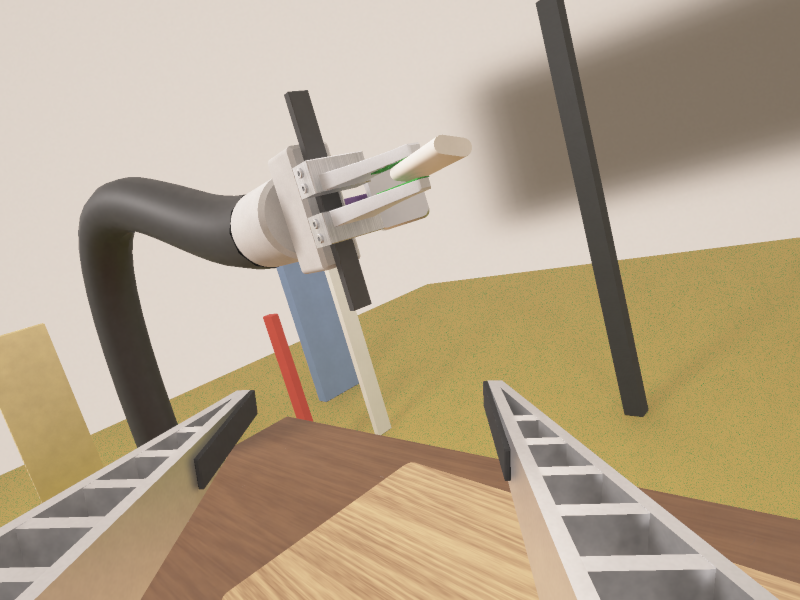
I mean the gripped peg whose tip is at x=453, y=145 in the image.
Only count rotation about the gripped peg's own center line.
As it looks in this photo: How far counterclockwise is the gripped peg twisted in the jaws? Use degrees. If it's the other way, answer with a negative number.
-20.1

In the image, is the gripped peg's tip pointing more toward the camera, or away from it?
toward

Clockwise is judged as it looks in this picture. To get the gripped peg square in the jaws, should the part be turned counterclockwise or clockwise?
counterclockwise
